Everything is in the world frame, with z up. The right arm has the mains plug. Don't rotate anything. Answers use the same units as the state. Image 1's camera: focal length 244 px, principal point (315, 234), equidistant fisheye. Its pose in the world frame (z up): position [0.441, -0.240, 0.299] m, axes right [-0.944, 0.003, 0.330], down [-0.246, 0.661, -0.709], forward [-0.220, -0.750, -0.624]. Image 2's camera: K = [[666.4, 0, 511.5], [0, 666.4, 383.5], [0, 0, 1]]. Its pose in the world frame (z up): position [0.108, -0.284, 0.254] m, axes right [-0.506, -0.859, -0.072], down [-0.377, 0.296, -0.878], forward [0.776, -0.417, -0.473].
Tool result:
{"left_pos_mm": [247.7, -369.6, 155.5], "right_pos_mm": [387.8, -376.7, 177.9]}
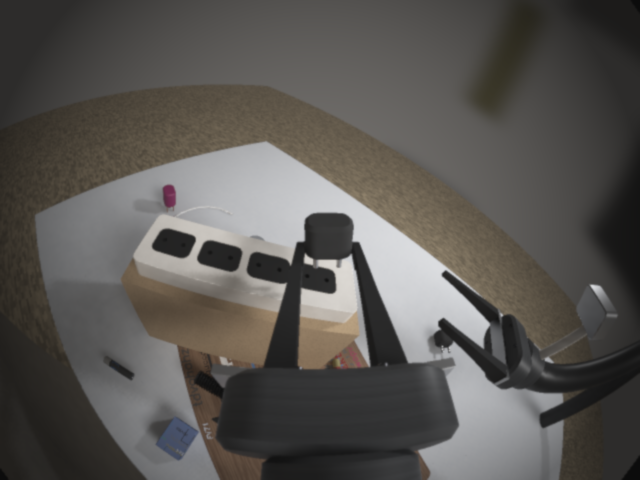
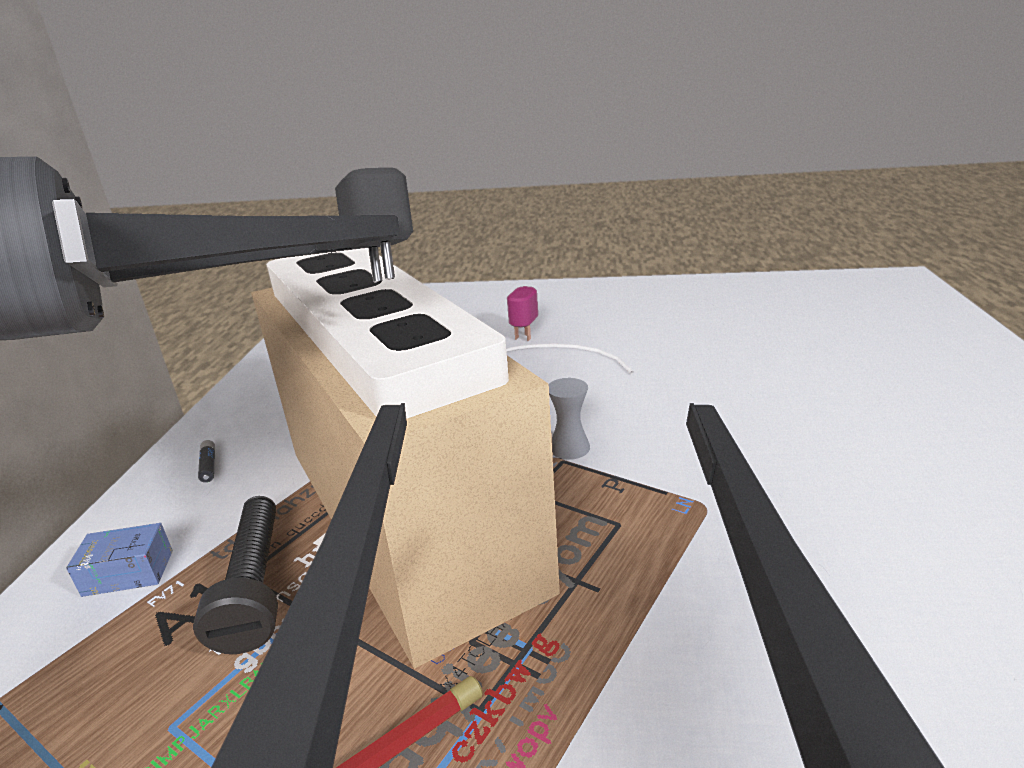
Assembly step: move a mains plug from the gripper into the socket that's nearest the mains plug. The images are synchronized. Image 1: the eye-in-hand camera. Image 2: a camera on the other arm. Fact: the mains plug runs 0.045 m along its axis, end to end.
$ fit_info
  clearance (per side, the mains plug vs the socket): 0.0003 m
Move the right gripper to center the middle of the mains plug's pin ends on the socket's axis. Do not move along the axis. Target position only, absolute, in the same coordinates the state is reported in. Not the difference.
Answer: [387.4, -384.7, 177.9]
